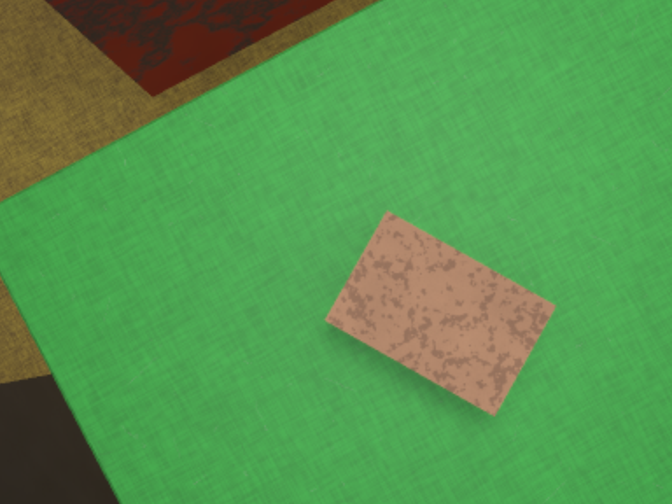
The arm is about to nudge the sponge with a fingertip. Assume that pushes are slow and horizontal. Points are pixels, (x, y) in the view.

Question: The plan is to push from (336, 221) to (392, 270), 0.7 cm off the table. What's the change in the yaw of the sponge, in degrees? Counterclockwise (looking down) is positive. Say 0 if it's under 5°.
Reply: 0
